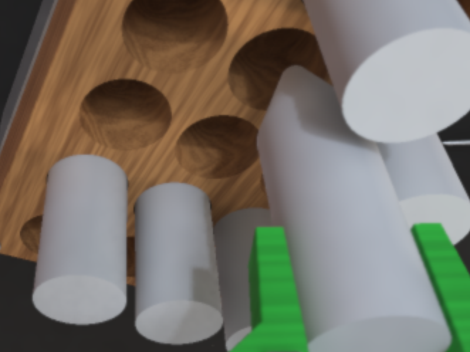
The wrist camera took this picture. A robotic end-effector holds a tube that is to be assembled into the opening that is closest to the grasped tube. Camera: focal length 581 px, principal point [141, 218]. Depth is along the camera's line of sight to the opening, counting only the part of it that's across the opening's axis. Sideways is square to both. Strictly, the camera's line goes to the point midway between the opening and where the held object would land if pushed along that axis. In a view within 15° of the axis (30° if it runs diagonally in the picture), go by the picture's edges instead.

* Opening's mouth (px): [277, 71]
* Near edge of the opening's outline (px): [266, 31]
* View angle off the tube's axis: 39°
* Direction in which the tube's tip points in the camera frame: [-0.01, -0.77, 0.64]
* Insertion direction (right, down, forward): [-0.01, -0.77, 0.64]
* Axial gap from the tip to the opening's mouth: 1.8 mm
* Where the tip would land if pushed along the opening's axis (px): [292, 71]
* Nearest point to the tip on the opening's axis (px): [278, 75]
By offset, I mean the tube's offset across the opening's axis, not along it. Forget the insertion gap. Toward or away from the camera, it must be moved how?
Toward the camera
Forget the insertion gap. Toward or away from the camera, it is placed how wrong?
Too far away from the camera
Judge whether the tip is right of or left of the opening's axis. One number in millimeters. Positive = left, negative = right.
-4.0
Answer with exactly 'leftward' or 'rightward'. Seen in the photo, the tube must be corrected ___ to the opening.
leftward
